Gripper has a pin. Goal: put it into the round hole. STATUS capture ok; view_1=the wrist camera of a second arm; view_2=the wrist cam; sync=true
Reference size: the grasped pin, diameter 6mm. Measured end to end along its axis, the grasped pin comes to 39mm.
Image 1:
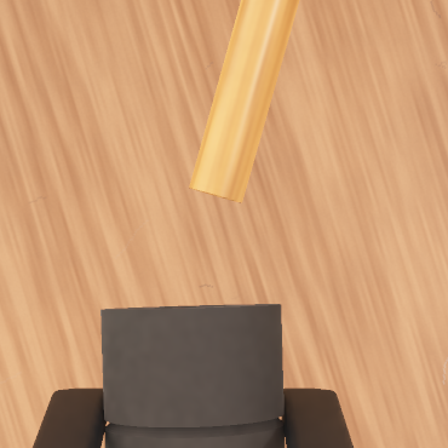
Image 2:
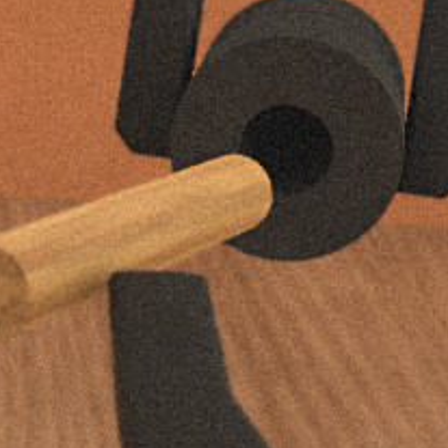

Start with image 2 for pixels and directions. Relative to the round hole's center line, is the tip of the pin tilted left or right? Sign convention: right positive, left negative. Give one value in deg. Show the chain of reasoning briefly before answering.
Tip at [235, 192]
30 mm back along its center line: [56, 264]
If it were straight, that would be at [190, 323]
The difference has a component of 147.3 px left
At about 16.07 px/mm, that's 147.3 / 16.07 = 9.2 mm
Its tail end leans asin(9.2 / 30) = 18° that way, so its tip points right
Answer: 18

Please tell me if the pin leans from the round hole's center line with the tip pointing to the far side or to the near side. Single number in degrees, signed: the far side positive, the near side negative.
1

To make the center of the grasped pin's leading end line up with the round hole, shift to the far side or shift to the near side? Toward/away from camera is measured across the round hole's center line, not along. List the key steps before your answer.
Image 2: tip at [235, 192], round hole at [285, 151]
Image 1: tip at [215, 195], round hole at [191, 306]
Let g be the gap along the axis, d the offset away from image 2's camera, and s the offset to the right in image 2
s ≈ -2.8 mm
In image 2 it looks 4.1 mm out along the axis: 0.26 g + 0.97 d + 0.03 s = 4.1
In image 1 it looks 12.0 mm out along the axis: 1.0 g + 0.01 d = 12.0
Solving: g = 12.0 mm, d = 1.1 mm
Answer: near side
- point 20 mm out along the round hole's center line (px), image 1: [185, 120]
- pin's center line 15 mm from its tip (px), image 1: [253, 58]
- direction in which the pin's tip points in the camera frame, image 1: [-0.27, 0.96, 0.10]
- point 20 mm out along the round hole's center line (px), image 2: [267, 219]
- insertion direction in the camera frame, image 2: [0.19, -0.26, 0.95]
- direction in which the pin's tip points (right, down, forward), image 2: [0.46, -0.14, 0.87]
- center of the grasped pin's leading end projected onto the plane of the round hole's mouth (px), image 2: [248, 153]
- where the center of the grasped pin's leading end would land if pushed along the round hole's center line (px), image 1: [218, 305]

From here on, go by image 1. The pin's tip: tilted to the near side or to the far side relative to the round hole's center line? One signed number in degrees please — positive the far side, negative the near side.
4

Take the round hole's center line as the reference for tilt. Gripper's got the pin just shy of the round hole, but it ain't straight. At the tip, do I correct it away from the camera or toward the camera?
Toward

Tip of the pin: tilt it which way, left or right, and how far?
17° to the right
